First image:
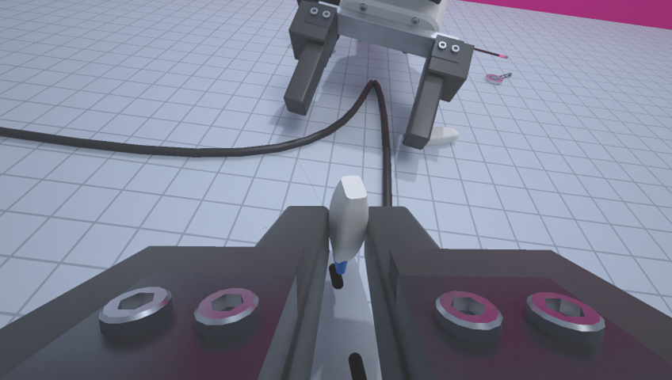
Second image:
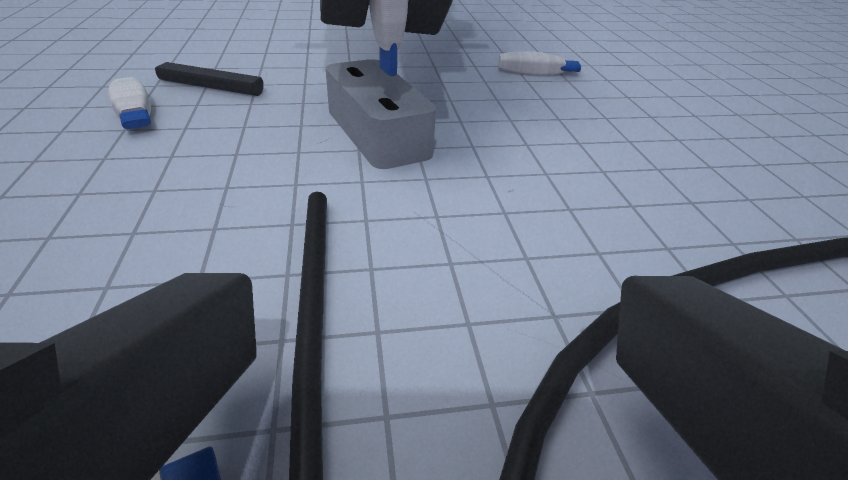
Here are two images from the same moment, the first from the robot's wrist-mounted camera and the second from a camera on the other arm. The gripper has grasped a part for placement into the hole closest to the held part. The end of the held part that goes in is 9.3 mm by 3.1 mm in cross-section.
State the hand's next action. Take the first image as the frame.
It's lined up and straight, so guide it straight in.
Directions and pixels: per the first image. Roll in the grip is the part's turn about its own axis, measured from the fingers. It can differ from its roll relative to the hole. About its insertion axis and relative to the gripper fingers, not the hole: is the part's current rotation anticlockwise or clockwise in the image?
anticlockwise
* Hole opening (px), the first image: [336, 275]
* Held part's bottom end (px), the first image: [338, 262]
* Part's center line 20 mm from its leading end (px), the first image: [345, 231]
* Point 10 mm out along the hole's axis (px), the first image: [338, 263]
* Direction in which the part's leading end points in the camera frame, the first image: [-0.10, 0.68, 0.73]
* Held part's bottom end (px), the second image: [388, 71]
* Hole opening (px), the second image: [388, 103]
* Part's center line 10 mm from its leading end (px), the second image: [388, 38]
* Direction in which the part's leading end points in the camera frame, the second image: [-0.04, 0.77, 0.63]
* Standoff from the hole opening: 11.0 mm
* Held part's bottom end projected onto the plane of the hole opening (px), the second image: [388, 103]
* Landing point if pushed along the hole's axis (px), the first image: [336, 276]
